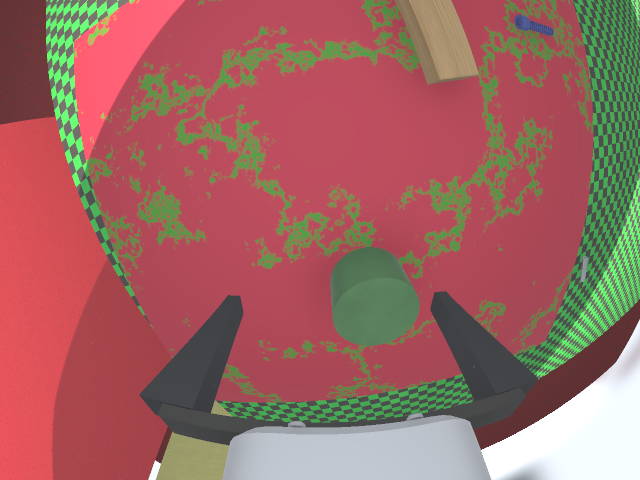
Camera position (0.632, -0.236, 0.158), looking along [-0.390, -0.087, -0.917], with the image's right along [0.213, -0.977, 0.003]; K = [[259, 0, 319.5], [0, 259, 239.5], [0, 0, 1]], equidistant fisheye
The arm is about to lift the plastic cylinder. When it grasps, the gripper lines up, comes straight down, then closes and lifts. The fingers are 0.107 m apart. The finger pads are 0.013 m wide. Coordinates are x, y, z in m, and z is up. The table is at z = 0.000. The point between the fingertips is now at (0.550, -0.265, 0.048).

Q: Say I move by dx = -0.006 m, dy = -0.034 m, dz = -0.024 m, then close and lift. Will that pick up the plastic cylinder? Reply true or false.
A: true

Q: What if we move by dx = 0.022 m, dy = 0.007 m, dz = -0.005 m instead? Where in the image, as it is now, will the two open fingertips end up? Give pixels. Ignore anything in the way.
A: (234, 263) and (434, 261)
